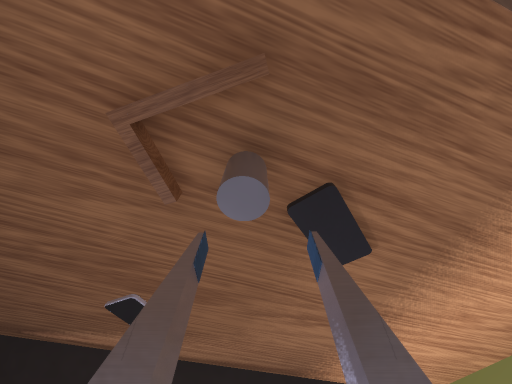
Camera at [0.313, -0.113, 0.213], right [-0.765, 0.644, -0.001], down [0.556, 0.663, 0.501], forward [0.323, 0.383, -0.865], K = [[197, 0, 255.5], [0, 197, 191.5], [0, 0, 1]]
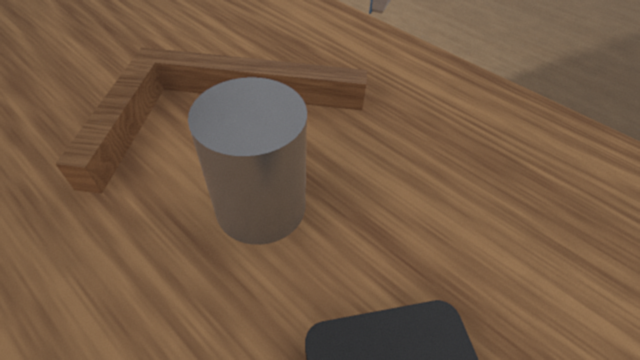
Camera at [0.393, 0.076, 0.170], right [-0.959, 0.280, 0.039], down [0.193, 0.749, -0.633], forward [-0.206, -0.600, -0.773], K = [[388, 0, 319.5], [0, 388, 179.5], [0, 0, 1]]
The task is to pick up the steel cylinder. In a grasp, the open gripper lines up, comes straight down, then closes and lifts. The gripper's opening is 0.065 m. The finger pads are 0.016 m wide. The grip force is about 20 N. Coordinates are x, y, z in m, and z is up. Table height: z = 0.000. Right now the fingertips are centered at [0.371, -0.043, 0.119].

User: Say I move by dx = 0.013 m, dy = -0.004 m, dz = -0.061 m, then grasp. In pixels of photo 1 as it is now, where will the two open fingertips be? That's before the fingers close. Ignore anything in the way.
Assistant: [208, 197] and [278, 196]

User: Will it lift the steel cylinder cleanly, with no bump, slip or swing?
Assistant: Yes.

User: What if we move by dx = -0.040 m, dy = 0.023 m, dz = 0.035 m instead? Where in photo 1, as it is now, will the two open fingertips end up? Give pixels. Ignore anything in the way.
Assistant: [285, 279] and [423, 278]

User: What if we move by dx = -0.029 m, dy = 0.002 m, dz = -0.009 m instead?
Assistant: [243, 209] and [345, 209]
